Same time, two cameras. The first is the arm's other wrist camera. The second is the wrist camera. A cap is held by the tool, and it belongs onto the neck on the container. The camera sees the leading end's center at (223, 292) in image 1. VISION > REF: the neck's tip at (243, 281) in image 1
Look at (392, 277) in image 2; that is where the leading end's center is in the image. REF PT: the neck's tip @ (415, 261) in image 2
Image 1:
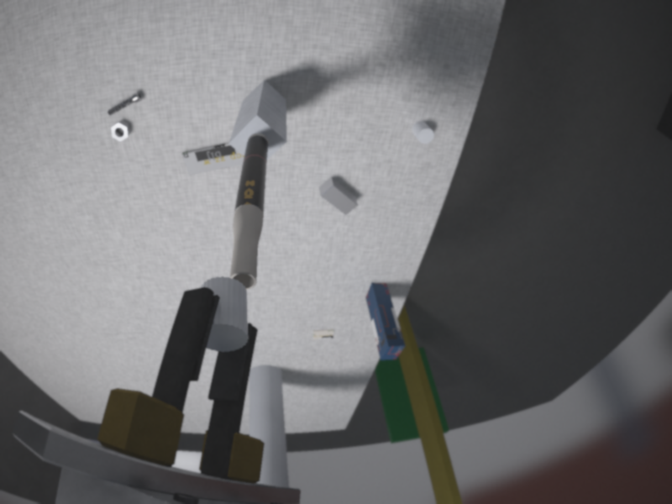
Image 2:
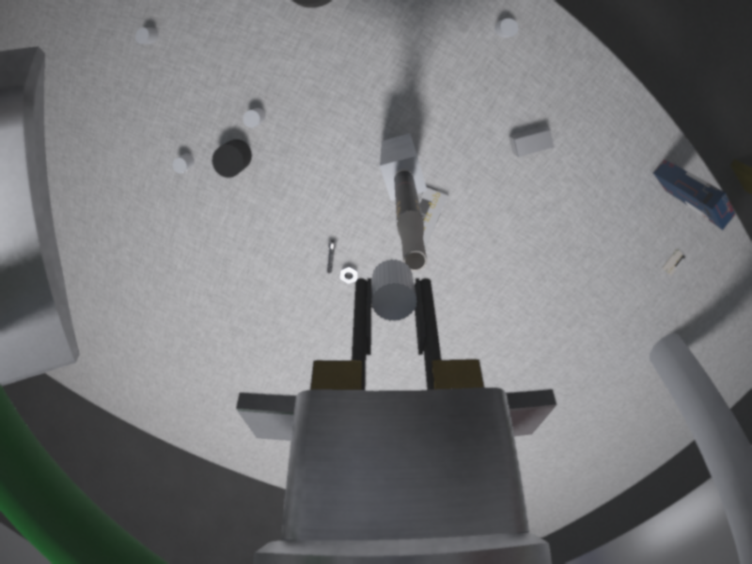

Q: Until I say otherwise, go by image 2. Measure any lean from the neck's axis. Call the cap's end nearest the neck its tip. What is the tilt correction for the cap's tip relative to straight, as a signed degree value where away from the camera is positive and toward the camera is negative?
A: -2°
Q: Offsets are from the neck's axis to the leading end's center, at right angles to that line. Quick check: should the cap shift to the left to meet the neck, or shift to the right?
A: It should shift to the right.
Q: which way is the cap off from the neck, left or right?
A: left
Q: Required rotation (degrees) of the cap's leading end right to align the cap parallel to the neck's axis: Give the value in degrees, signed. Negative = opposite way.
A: 2
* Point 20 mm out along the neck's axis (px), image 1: (240, 327)
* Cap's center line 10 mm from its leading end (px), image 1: (222, 317)
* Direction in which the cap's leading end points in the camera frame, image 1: [-0.18, -0.69, 0.70]
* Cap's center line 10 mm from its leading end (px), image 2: (393, 291)
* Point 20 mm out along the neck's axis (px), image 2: (418, 288)
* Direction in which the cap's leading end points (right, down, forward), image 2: [0.00, -0.50, 0.87]
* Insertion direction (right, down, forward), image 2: [0.03, -0.53, 0.85]
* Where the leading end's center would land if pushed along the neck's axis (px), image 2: (391, 262)
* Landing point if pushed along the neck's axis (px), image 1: (226, 266)
